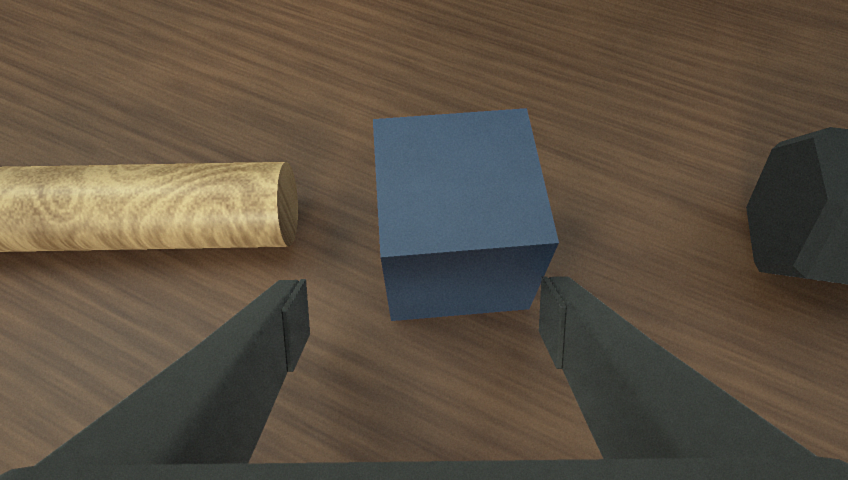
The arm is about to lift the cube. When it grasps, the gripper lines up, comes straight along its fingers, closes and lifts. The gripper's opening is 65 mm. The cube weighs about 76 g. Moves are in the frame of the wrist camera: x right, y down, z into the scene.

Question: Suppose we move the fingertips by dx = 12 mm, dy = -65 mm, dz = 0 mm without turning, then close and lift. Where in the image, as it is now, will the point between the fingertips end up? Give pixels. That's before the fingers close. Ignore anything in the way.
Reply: [465, 73]

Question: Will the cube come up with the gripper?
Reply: No
